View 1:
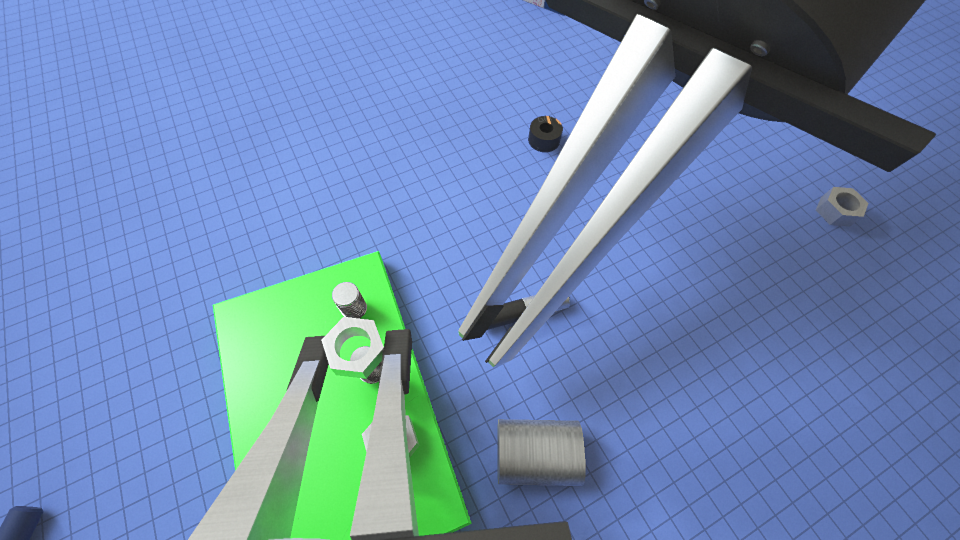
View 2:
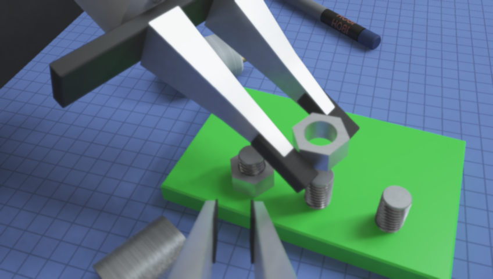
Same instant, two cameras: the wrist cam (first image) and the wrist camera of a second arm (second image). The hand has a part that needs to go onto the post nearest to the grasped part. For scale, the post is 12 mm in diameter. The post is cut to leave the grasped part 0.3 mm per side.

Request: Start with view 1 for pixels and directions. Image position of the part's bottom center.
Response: (357, 351)
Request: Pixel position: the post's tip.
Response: (363, 359)
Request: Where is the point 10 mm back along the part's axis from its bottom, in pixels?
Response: (352, 343)
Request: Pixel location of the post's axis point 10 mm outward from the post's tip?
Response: (358, 352)
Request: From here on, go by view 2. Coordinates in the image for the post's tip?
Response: (320, 174)
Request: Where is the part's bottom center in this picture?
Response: (319, 150)
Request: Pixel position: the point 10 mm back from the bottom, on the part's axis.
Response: (320, 133)
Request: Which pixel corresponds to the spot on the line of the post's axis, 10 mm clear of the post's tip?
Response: (322, 158)
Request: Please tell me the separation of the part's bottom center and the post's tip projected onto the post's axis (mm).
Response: 15 mm
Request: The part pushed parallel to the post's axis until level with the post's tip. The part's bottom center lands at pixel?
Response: (316, 173)
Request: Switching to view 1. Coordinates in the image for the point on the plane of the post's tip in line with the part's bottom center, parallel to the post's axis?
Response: (365, 362)
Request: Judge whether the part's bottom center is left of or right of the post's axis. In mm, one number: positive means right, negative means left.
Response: +1
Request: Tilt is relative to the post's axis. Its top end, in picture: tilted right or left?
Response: right
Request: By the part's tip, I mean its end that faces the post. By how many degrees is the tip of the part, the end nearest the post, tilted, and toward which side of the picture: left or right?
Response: 4° to the left
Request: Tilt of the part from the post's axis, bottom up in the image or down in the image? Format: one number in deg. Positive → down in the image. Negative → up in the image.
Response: -1
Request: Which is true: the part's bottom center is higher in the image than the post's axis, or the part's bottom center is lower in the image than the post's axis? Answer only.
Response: Lower
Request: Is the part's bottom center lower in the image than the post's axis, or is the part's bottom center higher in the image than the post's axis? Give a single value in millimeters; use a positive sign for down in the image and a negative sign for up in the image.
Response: +1
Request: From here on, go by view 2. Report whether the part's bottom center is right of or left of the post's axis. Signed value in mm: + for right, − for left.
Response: -2
